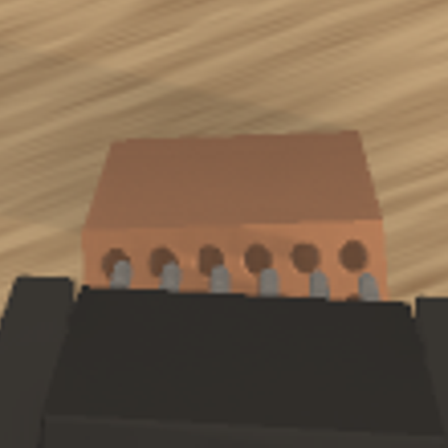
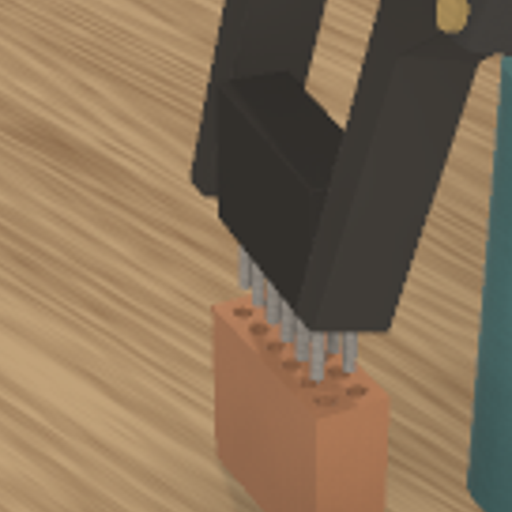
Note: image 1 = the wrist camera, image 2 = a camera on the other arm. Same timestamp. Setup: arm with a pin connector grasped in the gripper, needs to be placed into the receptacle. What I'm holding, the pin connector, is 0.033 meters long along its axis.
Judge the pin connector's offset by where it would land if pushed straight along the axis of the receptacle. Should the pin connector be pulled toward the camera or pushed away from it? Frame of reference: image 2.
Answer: pulled
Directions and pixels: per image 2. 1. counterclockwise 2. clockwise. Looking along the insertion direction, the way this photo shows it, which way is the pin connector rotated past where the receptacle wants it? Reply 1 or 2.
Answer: 2
